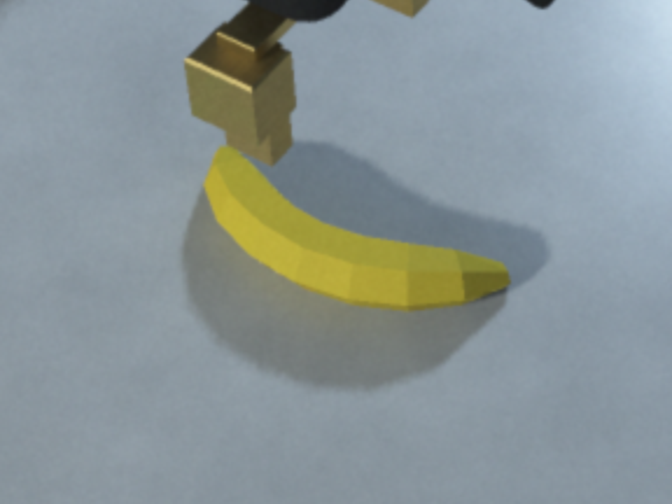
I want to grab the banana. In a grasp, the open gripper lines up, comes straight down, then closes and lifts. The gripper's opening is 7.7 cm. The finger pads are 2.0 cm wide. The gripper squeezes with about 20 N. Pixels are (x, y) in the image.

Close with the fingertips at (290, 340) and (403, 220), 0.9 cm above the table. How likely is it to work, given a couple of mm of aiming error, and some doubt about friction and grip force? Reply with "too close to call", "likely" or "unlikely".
likely
